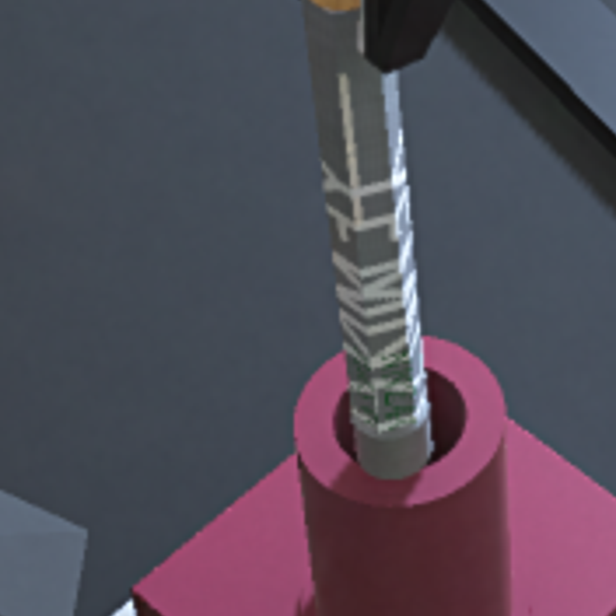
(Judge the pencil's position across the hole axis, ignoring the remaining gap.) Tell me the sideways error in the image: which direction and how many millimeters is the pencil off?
Left, 0.9 mm
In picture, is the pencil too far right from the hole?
No
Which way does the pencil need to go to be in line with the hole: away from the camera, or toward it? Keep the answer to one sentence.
It needs to go away from the camera.
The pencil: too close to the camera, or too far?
Too close
